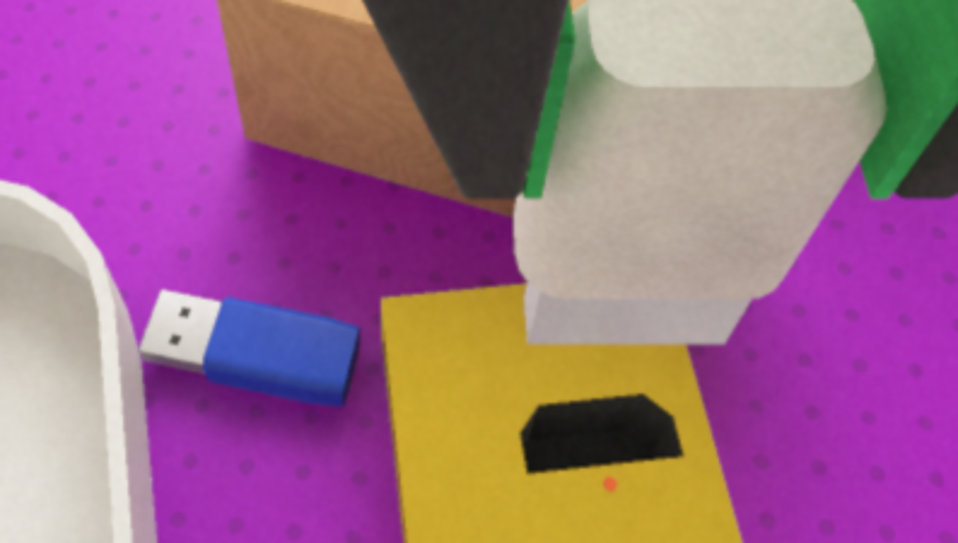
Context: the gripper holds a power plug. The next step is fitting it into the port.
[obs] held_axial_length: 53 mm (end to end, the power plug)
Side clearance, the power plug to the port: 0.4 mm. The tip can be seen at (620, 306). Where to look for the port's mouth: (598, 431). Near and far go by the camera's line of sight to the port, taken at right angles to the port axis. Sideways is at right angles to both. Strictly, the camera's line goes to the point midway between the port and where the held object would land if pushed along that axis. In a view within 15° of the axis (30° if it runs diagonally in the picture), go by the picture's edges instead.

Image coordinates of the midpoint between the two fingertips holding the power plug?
(690, 123)
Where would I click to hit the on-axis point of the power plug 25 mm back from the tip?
(661, 203)
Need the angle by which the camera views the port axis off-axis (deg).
21
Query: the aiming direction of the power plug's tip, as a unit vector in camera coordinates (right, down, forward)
[0.00, 0.59, 0.81]
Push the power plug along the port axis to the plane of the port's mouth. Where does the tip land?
(573, 426)
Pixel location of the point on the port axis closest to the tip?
(651, 313)
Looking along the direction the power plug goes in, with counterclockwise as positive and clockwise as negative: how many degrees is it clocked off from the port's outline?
-6°
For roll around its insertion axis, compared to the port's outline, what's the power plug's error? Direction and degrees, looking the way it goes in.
Clockwise 6°
